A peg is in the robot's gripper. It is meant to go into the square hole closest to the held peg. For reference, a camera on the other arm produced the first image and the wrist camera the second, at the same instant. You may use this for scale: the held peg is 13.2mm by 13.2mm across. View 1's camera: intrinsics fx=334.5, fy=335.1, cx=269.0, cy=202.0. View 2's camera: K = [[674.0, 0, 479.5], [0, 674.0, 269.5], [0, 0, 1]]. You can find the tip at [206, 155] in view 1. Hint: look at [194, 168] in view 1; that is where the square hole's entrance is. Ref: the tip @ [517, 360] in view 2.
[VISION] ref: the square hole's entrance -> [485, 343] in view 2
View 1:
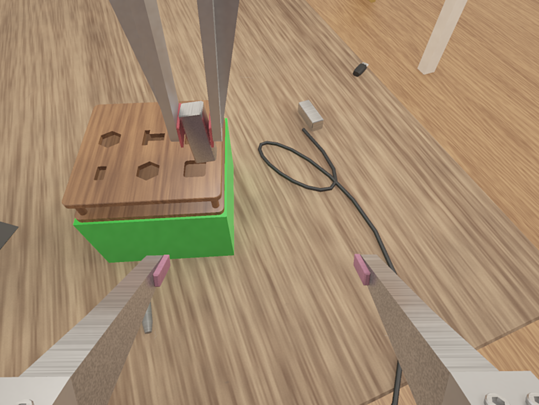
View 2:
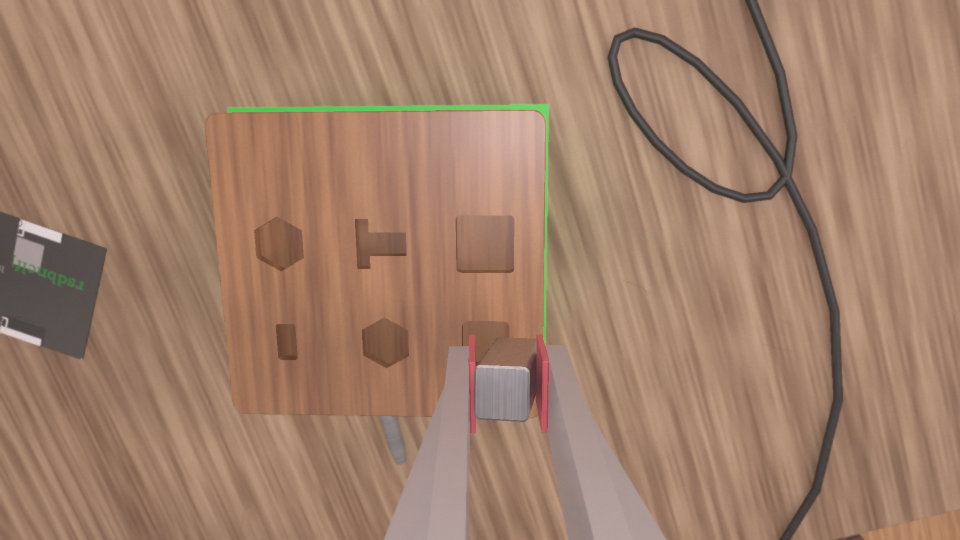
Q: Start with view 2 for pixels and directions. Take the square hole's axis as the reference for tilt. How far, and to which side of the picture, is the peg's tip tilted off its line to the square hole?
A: 6.7° to the right

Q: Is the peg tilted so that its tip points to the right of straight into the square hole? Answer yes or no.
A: yes

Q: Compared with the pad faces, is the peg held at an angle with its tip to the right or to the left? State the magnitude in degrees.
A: 9.7 degrees right

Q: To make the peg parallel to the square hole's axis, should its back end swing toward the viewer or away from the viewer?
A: Away

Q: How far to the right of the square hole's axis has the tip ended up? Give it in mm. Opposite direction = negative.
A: +9.6

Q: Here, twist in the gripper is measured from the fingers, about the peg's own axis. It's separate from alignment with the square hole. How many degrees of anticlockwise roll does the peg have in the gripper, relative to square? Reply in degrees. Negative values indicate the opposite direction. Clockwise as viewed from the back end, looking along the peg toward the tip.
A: -1.0

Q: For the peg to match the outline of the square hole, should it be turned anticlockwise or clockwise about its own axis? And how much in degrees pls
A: 0.0 degrees

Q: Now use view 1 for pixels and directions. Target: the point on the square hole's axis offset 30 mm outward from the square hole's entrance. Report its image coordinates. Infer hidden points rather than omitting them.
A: [185, 135]

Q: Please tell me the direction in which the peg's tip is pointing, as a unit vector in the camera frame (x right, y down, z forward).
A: [0.11, 0.66, 0.75]

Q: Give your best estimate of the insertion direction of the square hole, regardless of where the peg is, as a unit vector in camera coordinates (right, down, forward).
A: [0.00, 0.56, 0.83]

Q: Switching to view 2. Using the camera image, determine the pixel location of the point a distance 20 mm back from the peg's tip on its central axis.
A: [508, 378]

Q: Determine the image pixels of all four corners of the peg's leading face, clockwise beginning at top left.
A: [496, 338], [538, 340], [538, 382], [496, 380]

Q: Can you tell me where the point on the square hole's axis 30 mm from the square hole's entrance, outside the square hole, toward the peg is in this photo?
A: [480, 382]

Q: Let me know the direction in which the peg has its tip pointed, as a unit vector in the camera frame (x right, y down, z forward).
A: [0.16, -0.10, 0.98]

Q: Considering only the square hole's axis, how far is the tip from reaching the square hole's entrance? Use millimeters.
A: 12.2 mm

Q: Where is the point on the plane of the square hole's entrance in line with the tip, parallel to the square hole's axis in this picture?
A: [517, 345]

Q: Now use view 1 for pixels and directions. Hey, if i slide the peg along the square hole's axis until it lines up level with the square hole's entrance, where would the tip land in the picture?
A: [209, 168]

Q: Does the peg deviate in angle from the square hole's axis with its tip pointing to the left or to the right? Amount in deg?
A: 4.3 degrees right

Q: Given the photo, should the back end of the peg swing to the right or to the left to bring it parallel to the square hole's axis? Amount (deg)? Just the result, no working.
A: 4.3 degrees right
